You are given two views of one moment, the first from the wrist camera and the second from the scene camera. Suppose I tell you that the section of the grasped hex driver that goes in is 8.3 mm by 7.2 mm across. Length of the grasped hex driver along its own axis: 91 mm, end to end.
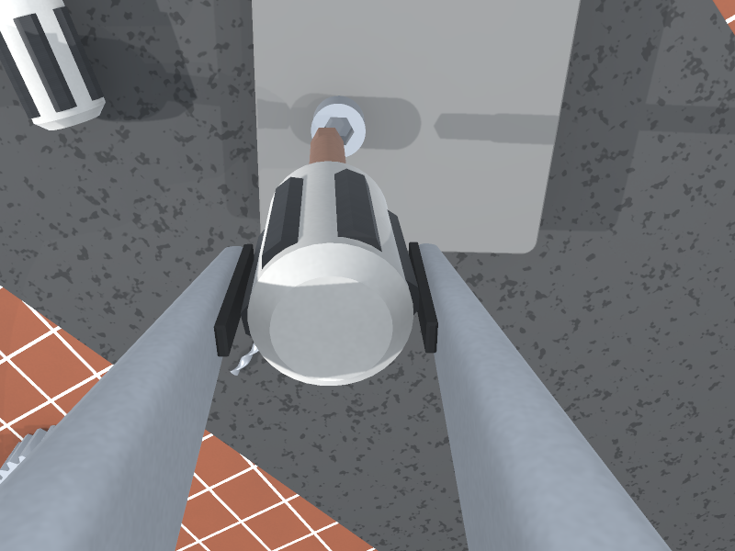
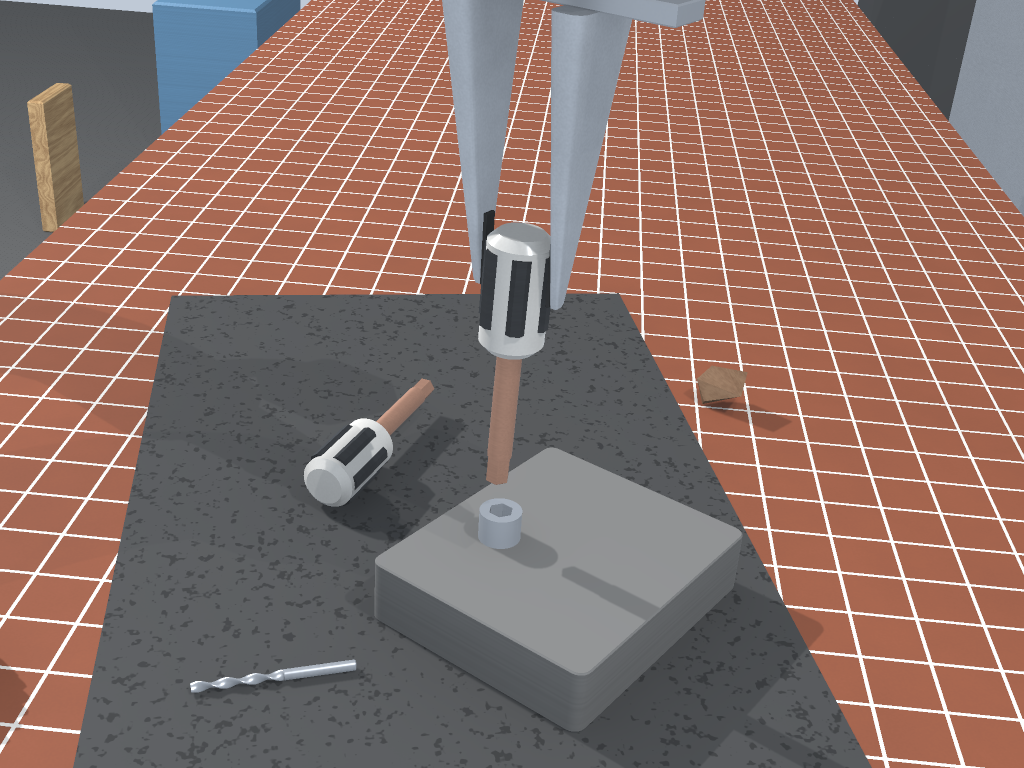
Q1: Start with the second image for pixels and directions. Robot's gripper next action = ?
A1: Turn the grasped hex driver 3 deg clockwise, as seen from its rear end. Shift the grasped hex driver 2.1 mm right and 1.7 mm closer to the camera. Then slide it straight in.

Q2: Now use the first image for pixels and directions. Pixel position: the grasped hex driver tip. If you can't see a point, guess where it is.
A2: (327, 141)

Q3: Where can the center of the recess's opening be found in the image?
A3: (338, 131)

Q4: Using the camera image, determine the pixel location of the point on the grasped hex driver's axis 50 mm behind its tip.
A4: (328, 211)

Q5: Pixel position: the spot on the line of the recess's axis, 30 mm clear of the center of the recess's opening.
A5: (336, 163)

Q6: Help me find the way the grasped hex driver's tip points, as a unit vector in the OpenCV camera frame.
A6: [-0.06, -0.45, 0.89]

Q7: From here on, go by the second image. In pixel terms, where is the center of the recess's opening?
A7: (501, 510)

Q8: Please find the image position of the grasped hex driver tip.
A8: (497, 479)

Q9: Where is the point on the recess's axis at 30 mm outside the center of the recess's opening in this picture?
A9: (506, 435)

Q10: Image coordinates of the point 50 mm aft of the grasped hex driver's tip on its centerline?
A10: (510, 350)

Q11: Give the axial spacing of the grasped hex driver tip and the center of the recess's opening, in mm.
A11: 11.5 mm

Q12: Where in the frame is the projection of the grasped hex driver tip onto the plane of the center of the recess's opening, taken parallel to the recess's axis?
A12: (495, 507)

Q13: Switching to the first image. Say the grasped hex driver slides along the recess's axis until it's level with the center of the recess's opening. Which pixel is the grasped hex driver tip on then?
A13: (328, 130)
